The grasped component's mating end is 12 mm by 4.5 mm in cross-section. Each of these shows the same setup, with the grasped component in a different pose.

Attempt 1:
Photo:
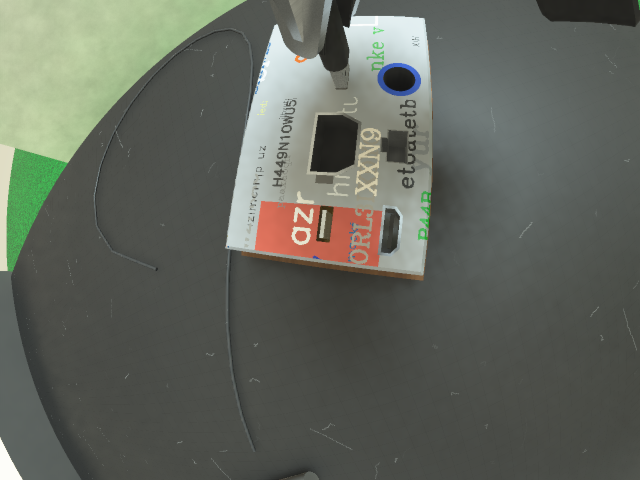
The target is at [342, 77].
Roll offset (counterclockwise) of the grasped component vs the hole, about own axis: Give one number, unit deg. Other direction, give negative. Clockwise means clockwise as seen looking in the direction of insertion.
0
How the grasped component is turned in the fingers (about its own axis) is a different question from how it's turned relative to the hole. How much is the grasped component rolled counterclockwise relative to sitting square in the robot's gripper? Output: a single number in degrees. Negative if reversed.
23
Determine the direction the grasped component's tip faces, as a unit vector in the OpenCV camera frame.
[0.25, 0.06, 0.97]

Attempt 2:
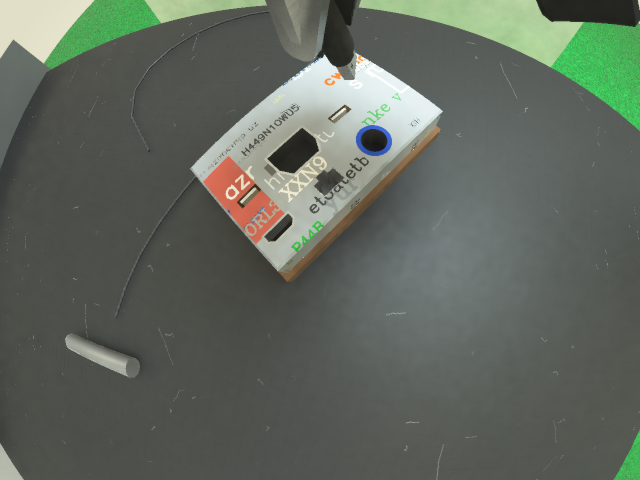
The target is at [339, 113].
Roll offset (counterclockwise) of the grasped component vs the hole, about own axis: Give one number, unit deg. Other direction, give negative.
36
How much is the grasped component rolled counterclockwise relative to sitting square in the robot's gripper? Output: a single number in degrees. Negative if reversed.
21
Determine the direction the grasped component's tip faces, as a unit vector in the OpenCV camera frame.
[0.35, -0.07, 0.93]

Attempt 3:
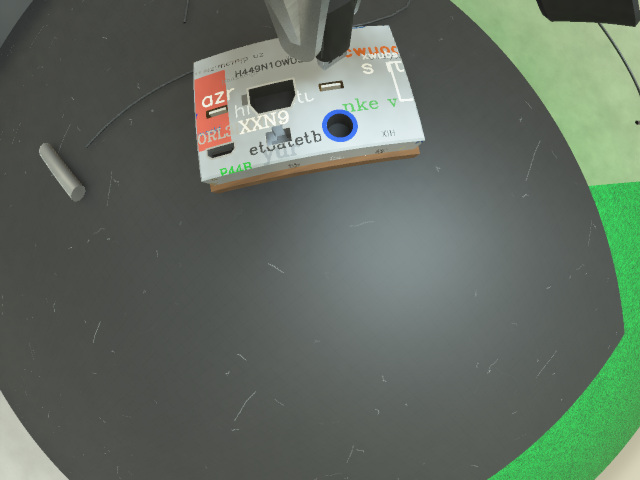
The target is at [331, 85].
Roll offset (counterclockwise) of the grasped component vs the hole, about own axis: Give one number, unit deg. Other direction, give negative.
28
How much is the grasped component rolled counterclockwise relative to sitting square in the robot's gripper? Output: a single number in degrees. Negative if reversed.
-20
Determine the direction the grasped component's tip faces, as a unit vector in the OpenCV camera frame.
[0.05, -0.28, 0.96]

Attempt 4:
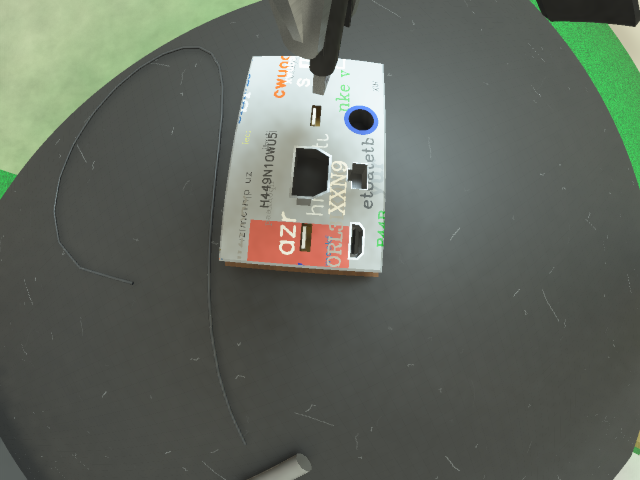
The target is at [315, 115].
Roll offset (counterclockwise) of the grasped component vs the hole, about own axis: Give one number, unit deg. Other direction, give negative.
-11
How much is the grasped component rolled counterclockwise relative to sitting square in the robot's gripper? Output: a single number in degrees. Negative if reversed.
16
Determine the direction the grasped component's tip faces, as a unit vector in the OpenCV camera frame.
[-0.06, 0.11, 0.99]

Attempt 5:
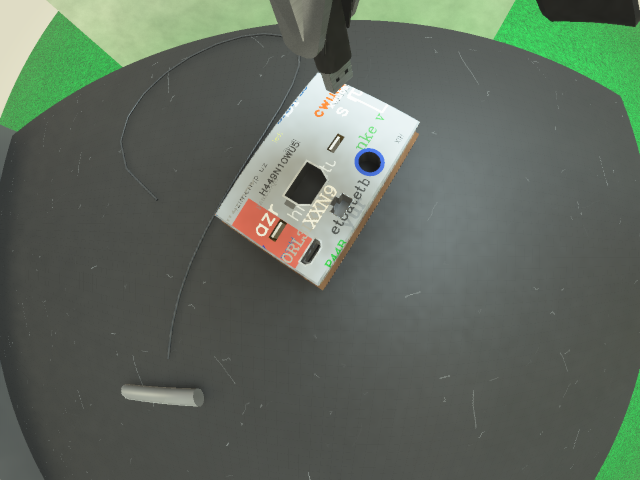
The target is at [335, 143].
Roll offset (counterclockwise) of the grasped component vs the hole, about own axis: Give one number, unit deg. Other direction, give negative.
-7
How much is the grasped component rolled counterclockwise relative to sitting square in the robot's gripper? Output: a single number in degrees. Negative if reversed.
-9
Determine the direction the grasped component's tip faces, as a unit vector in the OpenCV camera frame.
[0.21, 0.16, 0.96]

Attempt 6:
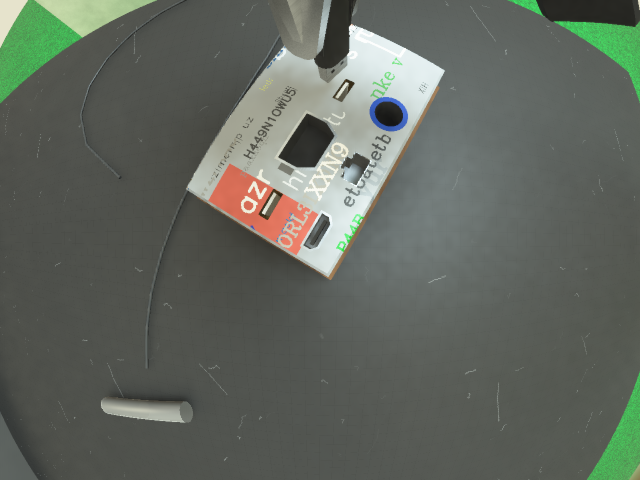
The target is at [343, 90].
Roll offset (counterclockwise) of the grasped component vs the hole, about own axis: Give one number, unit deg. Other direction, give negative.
-12
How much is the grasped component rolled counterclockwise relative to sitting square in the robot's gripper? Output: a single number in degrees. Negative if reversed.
-12
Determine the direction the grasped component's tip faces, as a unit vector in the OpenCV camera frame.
[0.10, -0.08, 0.99]

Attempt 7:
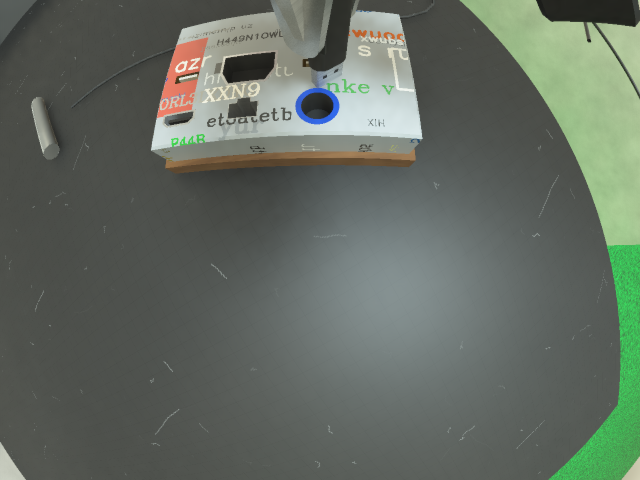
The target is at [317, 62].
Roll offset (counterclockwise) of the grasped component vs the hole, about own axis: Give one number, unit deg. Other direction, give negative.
36
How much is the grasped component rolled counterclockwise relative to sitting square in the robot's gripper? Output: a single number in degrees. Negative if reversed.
-23
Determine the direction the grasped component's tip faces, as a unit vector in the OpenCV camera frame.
[0.01, 0.03, 1.00]

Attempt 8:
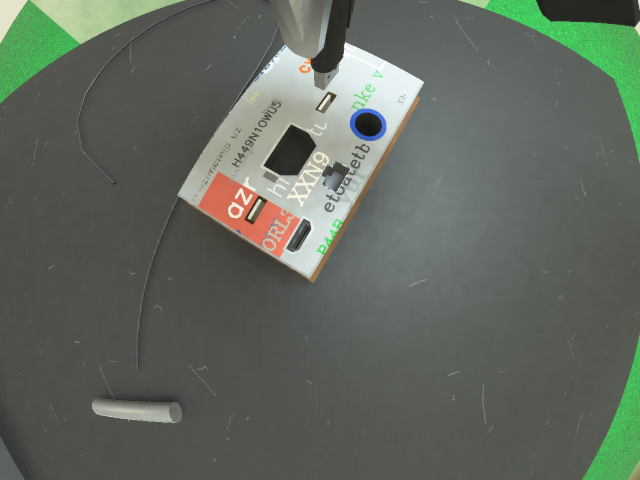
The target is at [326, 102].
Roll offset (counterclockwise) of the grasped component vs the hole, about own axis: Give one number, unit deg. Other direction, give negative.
0
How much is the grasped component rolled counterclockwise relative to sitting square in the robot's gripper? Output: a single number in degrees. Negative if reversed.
0
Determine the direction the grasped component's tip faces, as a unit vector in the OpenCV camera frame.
[0.01, 0.03, 1.00]
